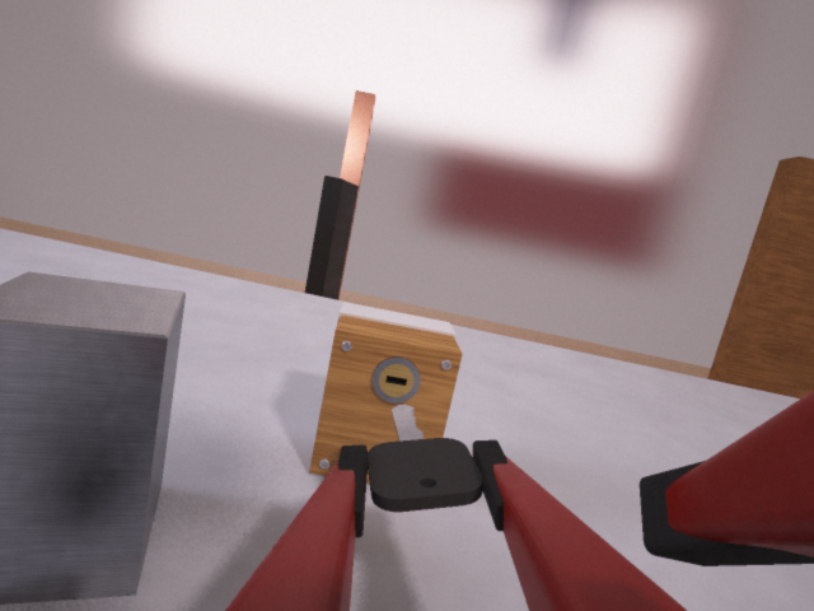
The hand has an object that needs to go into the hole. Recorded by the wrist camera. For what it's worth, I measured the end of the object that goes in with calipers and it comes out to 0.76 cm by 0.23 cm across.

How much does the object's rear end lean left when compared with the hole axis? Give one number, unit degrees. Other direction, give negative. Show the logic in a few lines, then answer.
Tip at [402, 407]
50 mm back along its center line: [430, 495]
If it were straight, that would be at [409, 491]
The difference has a component of 20.7 px right
At about 4.27 px/mm, that's 20.7 / 4.27 = 4.8 mm
Its rear end leans asin(4.8 / 50) = 6° that way, so its tip points left
Answer: -6
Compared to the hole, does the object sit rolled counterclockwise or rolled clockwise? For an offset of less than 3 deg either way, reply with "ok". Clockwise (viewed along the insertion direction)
Counterclockwise
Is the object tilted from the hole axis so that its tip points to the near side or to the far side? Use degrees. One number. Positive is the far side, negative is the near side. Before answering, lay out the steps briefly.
If it were straight, the object would be seen about 23° from end-on
It's seen about 25° from end-on
Its rear end leans 25 - 23 = 2° to the far side, so its tip points to the near side
Answer: -2
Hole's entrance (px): [396, 380]
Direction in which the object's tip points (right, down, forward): [-0.14, -0.21, 0.97]
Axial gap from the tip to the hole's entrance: 30.8 mm
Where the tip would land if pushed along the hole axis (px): [399, 377]
